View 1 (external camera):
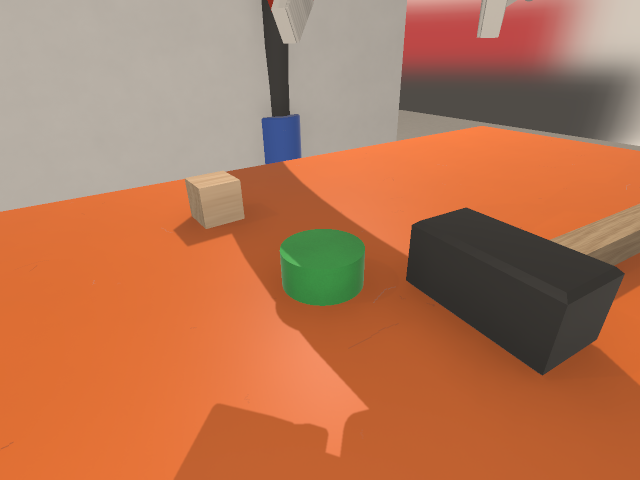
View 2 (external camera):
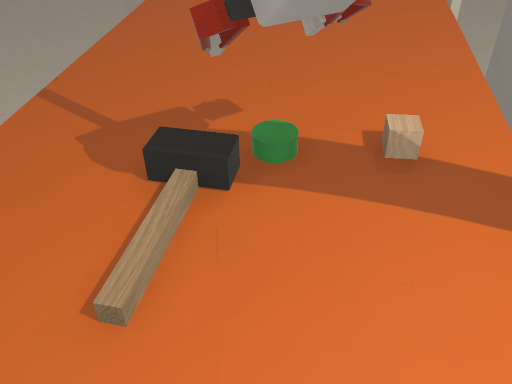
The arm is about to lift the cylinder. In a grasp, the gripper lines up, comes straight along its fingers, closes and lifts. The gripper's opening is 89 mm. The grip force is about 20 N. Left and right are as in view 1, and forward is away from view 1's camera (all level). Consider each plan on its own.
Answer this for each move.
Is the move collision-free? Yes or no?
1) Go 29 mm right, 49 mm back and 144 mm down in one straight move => No
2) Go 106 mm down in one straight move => No
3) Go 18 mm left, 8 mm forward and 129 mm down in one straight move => No
